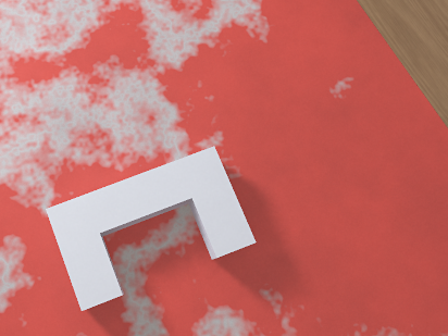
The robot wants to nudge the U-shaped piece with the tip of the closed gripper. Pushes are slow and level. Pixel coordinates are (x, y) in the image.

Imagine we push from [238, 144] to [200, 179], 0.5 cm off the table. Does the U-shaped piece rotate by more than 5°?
No
